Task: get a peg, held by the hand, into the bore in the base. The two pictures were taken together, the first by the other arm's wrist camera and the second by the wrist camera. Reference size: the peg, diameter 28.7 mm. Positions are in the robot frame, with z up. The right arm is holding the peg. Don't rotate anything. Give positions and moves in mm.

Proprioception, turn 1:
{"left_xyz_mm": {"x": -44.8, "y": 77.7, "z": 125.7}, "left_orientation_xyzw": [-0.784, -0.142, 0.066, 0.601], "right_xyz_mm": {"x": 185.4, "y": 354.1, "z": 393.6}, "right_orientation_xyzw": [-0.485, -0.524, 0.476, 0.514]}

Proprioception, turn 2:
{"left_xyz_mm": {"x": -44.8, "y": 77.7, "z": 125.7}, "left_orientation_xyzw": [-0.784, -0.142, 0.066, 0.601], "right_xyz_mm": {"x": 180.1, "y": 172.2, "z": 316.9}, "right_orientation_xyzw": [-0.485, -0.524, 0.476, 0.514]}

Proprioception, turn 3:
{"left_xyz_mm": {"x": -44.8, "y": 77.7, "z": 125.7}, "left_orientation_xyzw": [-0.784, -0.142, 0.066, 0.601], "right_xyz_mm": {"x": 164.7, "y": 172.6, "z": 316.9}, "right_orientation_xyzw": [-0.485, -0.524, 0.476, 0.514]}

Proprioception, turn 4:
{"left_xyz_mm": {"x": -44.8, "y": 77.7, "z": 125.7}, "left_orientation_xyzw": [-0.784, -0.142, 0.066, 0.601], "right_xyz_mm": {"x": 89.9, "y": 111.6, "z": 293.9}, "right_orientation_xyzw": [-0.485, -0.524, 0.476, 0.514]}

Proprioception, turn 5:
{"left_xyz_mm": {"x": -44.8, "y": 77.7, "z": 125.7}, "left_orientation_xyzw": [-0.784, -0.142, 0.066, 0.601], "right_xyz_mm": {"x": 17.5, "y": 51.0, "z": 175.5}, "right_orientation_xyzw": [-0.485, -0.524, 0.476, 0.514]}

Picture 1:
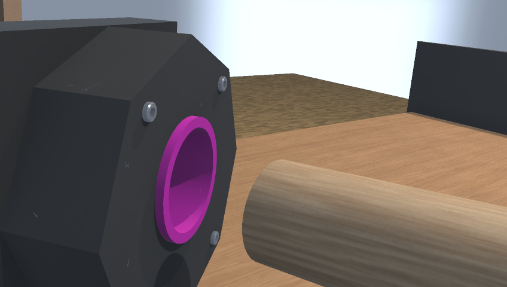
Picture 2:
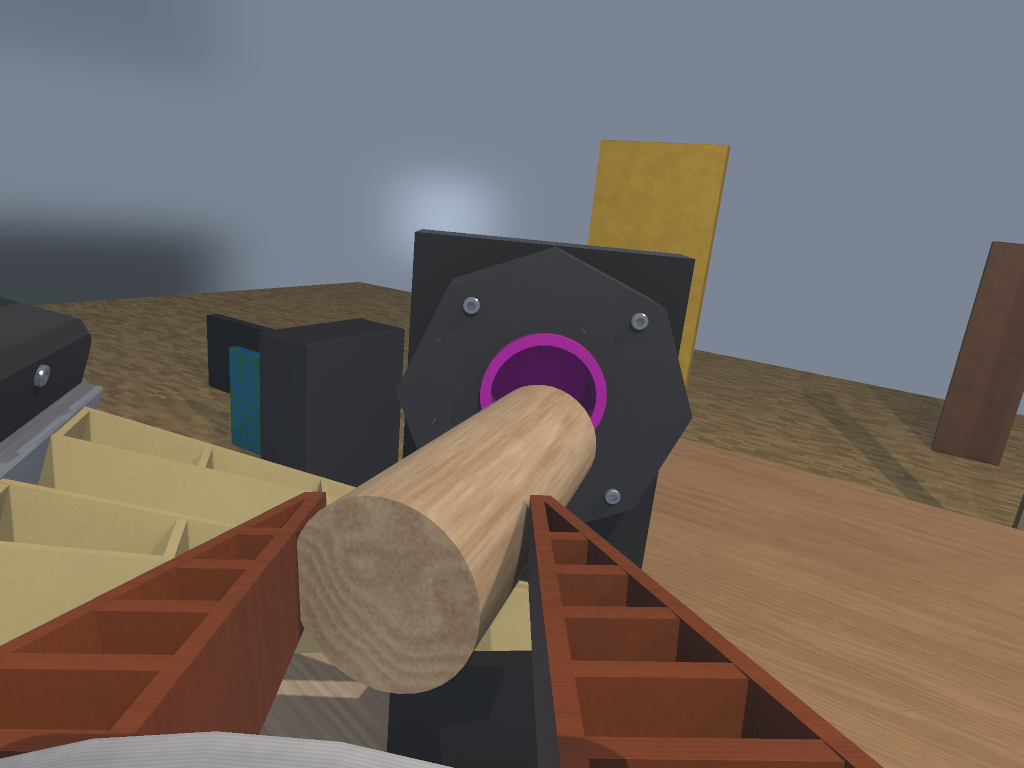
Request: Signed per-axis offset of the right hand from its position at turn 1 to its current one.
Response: {"x": -167.9, "y": -303.1, "z": -218.1}
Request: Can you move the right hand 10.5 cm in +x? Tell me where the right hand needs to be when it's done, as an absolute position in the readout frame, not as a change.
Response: {"x": 122.5, "y": 51.0, "z": 175.5}
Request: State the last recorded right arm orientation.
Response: [-0.485, -0.524, 0.476, 0.514]
